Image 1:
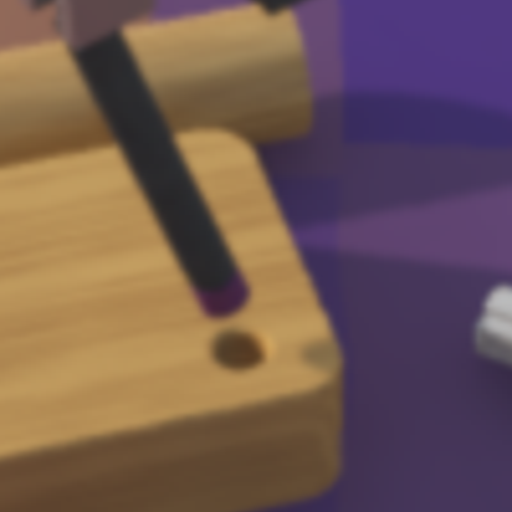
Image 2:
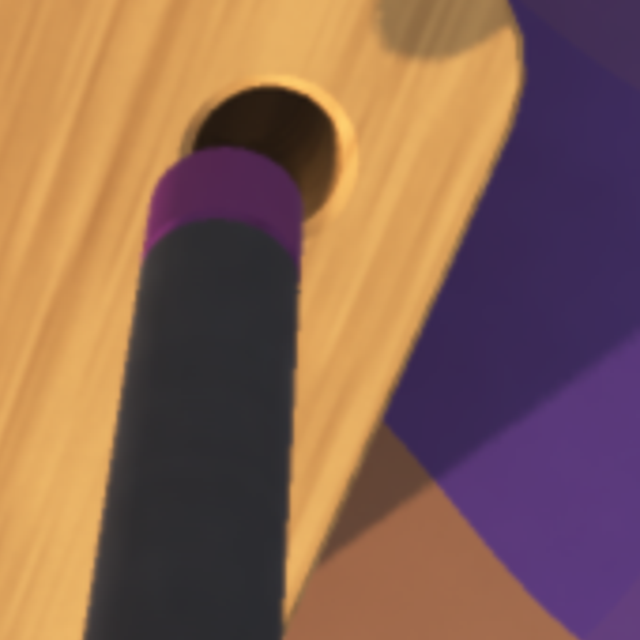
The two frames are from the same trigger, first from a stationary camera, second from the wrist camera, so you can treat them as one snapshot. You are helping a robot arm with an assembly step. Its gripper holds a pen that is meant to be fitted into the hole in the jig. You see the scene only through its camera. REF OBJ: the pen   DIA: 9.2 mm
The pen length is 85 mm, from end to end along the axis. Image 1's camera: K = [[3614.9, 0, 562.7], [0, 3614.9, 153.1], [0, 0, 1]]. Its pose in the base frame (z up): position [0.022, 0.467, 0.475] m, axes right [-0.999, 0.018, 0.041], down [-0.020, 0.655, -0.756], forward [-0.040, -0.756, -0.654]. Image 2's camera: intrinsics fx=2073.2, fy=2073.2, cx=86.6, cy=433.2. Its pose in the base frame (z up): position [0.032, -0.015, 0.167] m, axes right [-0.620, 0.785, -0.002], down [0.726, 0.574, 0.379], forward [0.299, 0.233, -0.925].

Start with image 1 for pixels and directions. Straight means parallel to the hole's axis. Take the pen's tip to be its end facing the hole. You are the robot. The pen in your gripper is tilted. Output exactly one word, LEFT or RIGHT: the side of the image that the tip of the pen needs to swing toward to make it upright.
LEFT

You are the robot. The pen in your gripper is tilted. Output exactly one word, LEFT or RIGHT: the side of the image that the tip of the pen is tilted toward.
RIGHT
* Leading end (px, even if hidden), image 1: [227, 302]

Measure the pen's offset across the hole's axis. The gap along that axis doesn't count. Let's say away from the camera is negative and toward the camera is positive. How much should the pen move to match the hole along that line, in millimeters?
+2.4 mm

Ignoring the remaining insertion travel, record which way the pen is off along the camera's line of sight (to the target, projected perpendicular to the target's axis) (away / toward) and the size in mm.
Away, 2.4 mm

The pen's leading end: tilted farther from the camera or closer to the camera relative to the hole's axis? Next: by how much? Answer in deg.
5 degrees farther
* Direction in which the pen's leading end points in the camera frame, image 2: [0.11, -0.63, 0.77]
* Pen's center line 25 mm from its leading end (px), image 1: [179, 208]
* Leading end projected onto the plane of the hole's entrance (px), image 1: [228, 338]
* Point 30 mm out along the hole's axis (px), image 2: [314, 317]
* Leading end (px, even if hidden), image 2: [227, 205]

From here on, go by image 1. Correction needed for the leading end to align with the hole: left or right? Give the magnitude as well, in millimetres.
2.0 mm right

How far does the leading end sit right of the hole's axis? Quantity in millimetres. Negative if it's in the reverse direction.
-2.0
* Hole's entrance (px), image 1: [240, 347]
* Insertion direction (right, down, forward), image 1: [-0.04, 0.76, 0.65]
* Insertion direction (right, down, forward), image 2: [0.00, -0.38, 0.93]
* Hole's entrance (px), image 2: [268, 163]
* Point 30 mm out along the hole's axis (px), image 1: [237, 218]
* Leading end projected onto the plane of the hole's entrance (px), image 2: [219, 167]
